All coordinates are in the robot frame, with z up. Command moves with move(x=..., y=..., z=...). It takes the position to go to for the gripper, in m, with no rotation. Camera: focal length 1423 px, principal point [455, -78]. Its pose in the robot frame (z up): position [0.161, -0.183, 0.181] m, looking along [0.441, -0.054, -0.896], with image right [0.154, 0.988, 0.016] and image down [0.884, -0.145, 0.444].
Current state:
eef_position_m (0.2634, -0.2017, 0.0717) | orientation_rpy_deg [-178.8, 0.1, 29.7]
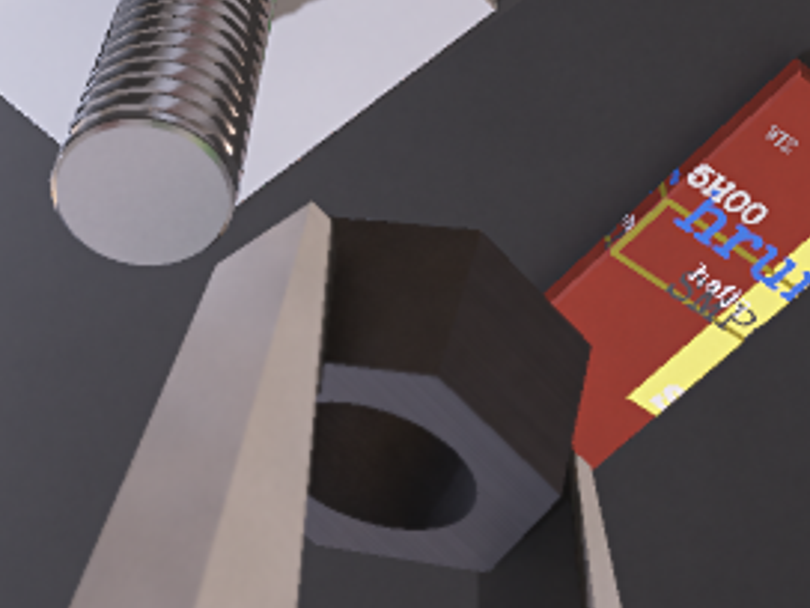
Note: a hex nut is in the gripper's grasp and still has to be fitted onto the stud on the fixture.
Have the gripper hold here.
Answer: move(x=0.2634, y=-0.2017, z=0.0717)
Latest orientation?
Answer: [-178.8, 0.1, 29.7]
